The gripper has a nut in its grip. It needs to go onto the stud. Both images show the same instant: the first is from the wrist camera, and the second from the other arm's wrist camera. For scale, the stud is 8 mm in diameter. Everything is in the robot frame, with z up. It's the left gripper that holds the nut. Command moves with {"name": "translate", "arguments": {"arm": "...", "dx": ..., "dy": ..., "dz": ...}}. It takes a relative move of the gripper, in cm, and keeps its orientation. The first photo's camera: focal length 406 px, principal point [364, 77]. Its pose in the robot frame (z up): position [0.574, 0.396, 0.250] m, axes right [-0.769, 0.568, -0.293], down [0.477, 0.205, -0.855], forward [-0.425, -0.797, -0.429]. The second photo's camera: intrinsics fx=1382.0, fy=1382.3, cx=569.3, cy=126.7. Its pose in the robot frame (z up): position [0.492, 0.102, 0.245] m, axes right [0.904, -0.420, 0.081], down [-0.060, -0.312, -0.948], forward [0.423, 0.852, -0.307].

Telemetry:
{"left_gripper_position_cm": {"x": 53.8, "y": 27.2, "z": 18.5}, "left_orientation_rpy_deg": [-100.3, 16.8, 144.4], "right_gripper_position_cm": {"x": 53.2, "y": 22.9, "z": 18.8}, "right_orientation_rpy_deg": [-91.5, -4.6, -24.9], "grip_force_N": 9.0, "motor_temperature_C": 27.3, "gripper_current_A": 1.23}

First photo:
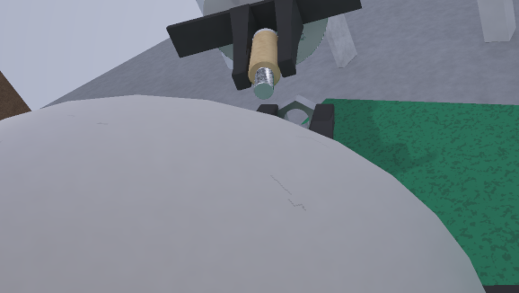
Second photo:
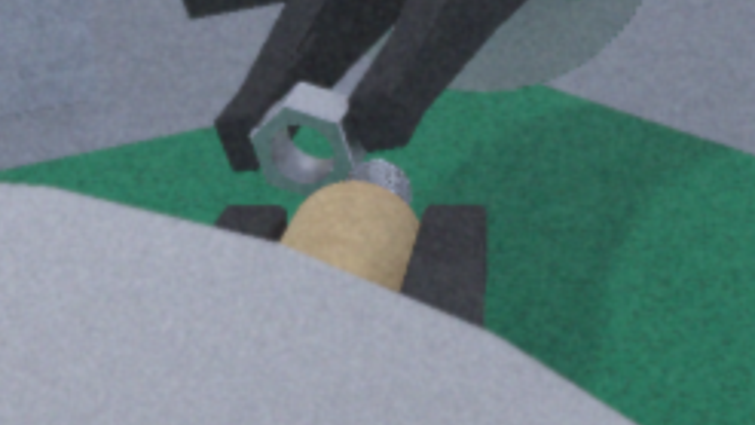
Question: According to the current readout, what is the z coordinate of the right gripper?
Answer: 18.8 cm
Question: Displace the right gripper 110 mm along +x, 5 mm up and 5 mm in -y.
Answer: {"name": "translate", "arguments": {"arm": "right", "dx": 11.0, "dy": -0.5, "dz": 0.5}}
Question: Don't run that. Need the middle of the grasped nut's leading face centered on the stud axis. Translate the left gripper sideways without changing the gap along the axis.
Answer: {"name": "translate", "arguments": {"arm": "left", "dx": 1.2, "dy": -0.5, "dz": 0.3}}
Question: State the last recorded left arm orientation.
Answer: [-100.3, 16.8, 144.4]
